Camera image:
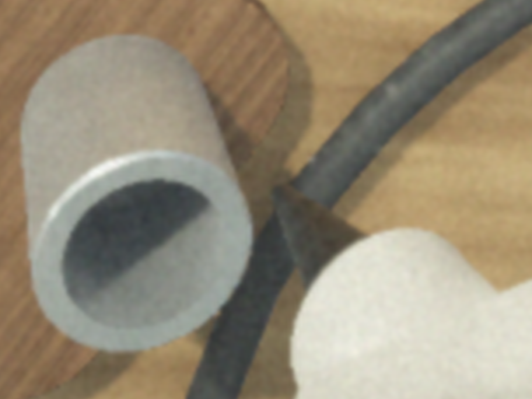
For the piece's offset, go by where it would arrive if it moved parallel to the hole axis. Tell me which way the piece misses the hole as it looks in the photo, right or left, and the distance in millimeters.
Right, 13 millimeters
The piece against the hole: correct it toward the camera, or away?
away
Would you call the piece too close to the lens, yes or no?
Yes
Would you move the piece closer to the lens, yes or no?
No
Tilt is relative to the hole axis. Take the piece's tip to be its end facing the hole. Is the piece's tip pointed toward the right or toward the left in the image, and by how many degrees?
Toward the left, 8.7°
